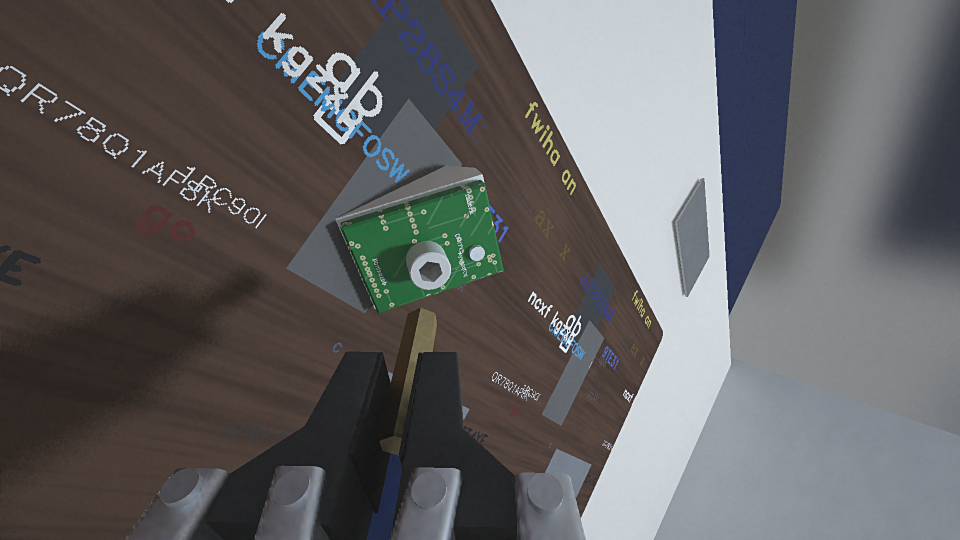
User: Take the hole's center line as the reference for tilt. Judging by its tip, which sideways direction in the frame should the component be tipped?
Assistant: Left
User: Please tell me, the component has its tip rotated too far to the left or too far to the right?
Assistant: Too far to the right.
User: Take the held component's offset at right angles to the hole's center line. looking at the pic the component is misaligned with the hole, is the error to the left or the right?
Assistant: to the left
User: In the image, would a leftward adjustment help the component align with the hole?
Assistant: No
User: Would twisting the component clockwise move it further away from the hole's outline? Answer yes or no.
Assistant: Yes
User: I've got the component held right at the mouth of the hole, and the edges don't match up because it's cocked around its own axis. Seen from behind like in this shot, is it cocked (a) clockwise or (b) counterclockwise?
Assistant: a
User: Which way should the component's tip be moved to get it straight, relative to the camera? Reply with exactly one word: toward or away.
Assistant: away
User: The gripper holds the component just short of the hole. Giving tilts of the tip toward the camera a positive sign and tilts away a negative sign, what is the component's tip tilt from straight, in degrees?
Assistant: +6°
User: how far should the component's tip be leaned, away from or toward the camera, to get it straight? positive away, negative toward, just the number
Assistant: +6°
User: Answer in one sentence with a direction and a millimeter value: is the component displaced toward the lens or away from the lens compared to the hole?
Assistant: It is displaced 8 mm toward the lens.
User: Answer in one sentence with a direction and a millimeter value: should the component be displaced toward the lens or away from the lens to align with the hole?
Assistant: It should be displaced 8 mm away from the lens.
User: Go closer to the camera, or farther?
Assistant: Farther.
